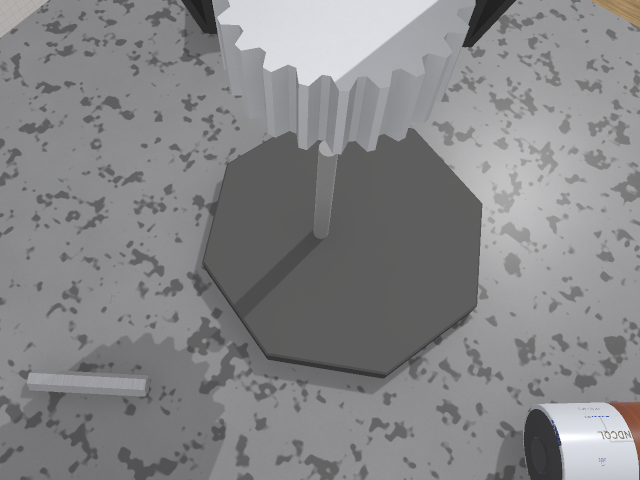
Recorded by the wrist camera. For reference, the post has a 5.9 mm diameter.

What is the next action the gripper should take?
It's lined up and straight, so slide it straight on.
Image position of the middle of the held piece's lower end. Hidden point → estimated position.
(337, 56)
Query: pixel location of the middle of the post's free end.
(328, 147)
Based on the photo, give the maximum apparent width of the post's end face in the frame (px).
20 px
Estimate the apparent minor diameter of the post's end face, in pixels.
17 px
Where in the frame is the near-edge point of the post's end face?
(327, 156)
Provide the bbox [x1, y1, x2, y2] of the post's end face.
[318, 139, 338, 156]
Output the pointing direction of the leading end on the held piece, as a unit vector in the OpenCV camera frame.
[-0.04, 0.39, 0.92]
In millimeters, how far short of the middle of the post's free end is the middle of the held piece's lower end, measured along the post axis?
40 mm
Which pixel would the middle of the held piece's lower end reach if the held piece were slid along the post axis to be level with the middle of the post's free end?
(328, 147)
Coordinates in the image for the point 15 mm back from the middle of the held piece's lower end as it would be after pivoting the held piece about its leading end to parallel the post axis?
(341, 8)
